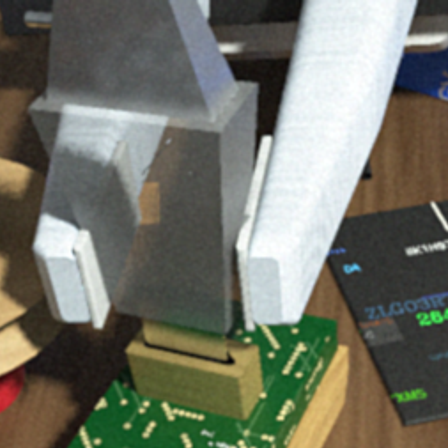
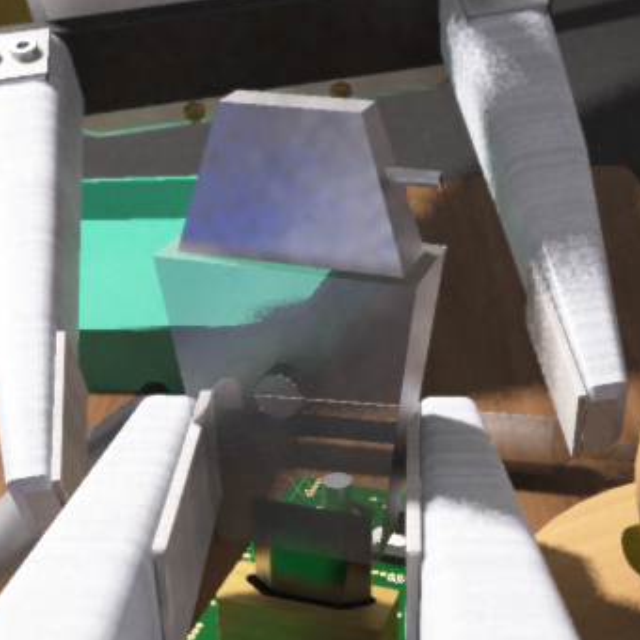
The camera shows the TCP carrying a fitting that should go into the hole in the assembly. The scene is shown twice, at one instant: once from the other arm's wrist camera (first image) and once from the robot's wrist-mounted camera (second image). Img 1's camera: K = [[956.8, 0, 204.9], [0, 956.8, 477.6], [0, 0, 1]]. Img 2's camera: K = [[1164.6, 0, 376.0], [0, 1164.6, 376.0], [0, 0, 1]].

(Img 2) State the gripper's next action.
It's lined up and straight, so push it straight in.
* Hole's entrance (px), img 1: (191, 349)
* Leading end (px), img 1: (189, 348)
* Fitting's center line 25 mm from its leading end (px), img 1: (164, 221)
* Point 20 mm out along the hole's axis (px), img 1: (172, 250)
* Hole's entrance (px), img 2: (307, 593)
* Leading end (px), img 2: (310, 592)
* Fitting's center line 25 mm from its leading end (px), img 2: (305, 413)
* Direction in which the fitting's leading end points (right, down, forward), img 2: [0.00, 0.89, 0.45]
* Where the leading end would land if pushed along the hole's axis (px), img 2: (310, 593)
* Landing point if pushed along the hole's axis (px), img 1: (189, 348)
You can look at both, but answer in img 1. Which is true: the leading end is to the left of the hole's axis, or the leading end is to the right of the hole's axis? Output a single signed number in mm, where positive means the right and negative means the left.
-0.3
